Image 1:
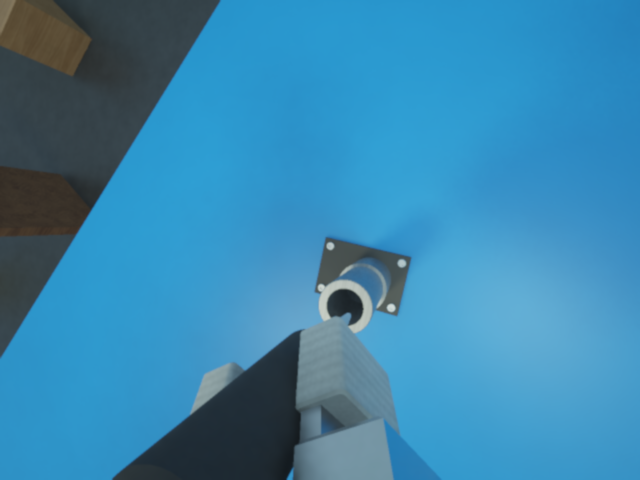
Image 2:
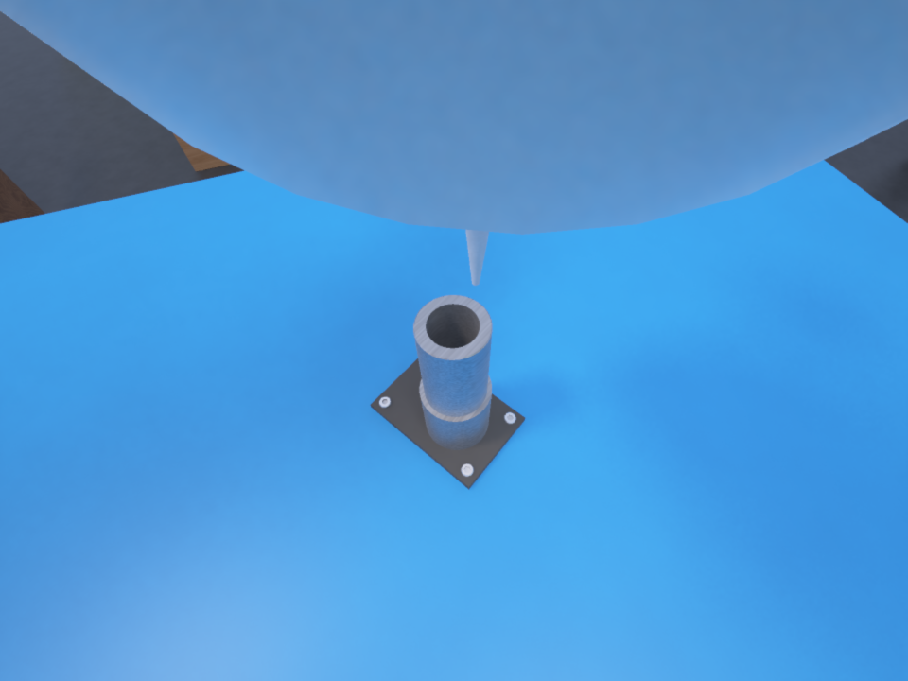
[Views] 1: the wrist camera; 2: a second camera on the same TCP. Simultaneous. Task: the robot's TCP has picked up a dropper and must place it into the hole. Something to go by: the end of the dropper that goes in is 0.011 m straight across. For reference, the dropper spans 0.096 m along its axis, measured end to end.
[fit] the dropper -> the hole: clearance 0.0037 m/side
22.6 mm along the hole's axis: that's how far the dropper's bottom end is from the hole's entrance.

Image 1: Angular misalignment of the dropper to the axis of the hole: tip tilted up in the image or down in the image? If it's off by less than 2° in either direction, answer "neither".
neither
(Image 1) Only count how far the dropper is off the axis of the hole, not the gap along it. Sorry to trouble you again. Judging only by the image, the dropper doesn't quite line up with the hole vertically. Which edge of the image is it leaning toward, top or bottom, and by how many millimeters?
Top, 3.1 mm
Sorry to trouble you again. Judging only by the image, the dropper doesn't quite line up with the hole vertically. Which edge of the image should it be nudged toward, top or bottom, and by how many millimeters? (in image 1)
Bottom, 3.1 mm
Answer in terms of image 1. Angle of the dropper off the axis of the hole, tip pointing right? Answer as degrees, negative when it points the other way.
0
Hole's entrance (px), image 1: (344, 307)
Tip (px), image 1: (348, 315)
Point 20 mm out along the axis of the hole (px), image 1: (334, 319)
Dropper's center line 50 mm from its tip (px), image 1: (304, 368)
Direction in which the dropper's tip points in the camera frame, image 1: [0.30, -0.03, 0.95]
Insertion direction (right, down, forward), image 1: [0.30, -0.05, 0.95]
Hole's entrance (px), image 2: (452, 325)
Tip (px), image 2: (475, 282)
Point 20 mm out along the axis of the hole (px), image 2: (451, 287)
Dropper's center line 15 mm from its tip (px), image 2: (476, 244)
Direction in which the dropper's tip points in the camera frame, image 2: [0.00, 0.57, 0.82]
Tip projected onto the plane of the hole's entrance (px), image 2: (474, 326)
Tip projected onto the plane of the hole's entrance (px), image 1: (358, 301)
